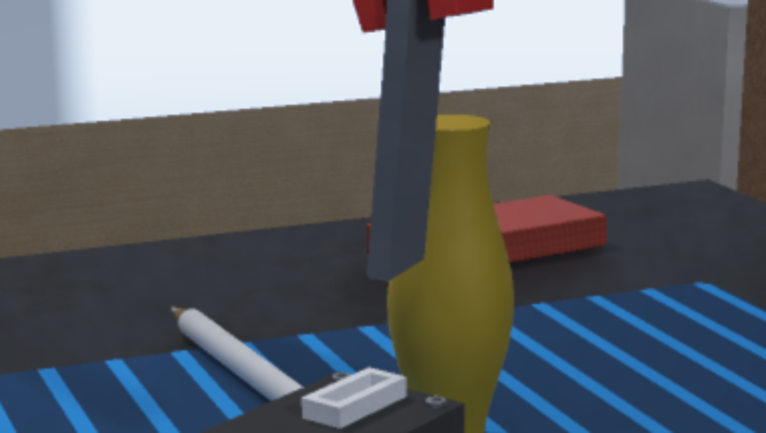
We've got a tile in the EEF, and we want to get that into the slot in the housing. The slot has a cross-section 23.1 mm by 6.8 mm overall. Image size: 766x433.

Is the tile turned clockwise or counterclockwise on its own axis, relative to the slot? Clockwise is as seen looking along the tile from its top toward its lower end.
counterclockwise
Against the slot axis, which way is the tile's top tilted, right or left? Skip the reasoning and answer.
right
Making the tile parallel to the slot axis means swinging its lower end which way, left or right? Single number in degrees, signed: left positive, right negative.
-5
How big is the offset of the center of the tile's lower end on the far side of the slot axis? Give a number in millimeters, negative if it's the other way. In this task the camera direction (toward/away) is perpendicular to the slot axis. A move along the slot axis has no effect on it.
17
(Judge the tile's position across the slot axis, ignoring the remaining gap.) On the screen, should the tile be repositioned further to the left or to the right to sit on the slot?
It should be repositioned further to the left.
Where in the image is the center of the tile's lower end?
(395, 268)
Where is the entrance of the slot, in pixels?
(354, 387)
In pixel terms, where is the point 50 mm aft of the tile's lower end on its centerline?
(410, 87)
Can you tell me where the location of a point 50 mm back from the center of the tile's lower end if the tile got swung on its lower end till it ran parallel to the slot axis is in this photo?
(394, 84)
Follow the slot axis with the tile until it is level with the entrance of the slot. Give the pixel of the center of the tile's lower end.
(396, 365)
